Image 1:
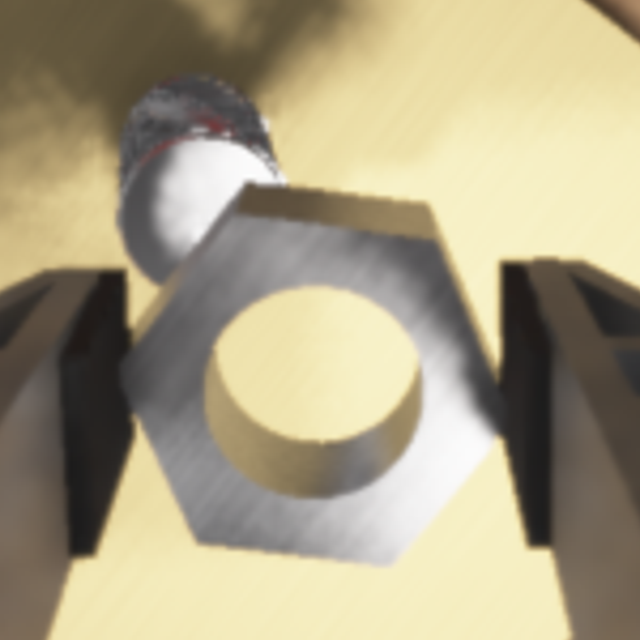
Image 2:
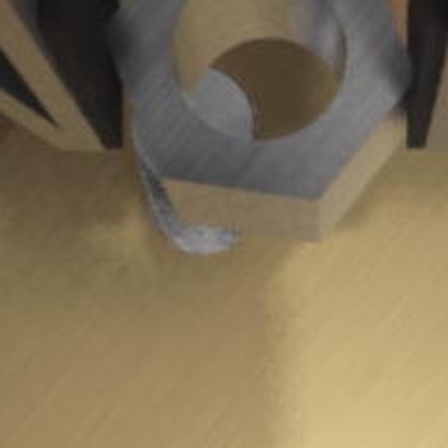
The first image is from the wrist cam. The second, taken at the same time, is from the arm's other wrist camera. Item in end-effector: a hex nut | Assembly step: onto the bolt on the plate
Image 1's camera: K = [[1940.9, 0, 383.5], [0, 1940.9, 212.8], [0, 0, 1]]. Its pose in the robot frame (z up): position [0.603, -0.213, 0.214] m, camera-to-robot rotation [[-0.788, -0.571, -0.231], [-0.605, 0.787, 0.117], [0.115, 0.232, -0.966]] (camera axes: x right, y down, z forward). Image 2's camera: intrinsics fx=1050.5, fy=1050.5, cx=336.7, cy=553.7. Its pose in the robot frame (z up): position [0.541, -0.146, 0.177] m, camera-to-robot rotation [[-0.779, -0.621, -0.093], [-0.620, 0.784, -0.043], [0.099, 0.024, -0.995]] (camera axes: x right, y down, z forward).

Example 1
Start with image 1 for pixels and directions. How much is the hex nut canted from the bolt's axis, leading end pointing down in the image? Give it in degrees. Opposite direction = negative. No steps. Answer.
1.3

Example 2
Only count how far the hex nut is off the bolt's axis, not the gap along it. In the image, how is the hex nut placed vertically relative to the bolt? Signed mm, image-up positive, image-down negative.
-5.9 mm

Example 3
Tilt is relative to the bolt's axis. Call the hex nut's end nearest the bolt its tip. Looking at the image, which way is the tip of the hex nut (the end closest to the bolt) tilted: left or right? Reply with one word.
right

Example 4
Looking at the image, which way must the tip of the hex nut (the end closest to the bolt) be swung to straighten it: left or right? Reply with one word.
left

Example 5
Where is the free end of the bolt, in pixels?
(203, 219)

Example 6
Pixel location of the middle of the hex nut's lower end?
(317, 344)

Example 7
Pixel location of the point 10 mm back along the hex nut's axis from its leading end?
(315, 380)

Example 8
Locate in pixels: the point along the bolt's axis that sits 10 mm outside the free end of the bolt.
(206, 247)

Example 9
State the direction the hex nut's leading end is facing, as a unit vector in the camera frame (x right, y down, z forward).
[-0.02, -0.21, 0.98]

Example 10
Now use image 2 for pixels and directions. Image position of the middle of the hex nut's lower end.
(268, 114)

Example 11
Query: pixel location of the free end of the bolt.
(194, 124)

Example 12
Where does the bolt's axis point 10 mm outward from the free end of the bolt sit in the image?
(191, 90)

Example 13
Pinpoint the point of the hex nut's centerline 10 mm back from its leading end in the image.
(262, 71)

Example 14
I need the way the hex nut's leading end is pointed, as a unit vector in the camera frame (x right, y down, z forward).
[0.00, 0.00, 1.00]

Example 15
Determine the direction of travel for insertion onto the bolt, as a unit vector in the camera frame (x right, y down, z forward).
[-0.10, -0.02, 0.99]

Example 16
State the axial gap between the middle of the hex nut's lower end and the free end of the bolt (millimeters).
19.5 mm

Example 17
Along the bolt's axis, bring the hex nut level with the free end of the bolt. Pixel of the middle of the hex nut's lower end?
(263, 176)

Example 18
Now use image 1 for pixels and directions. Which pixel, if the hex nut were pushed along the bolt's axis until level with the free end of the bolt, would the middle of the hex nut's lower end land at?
(299, 280)
